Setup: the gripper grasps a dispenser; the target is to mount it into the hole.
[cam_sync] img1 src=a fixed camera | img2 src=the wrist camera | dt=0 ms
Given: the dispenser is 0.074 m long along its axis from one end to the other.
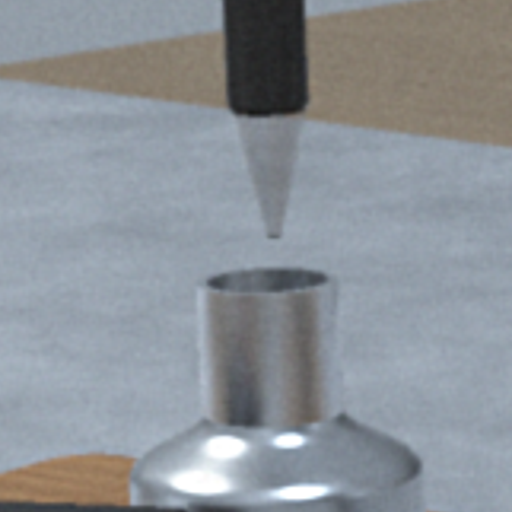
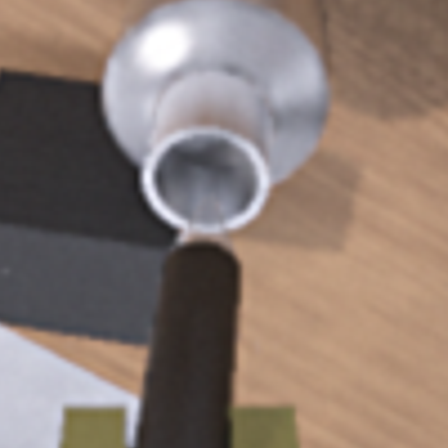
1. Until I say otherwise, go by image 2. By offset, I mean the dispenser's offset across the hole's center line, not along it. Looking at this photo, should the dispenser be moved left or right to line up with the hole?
It should be moved left.
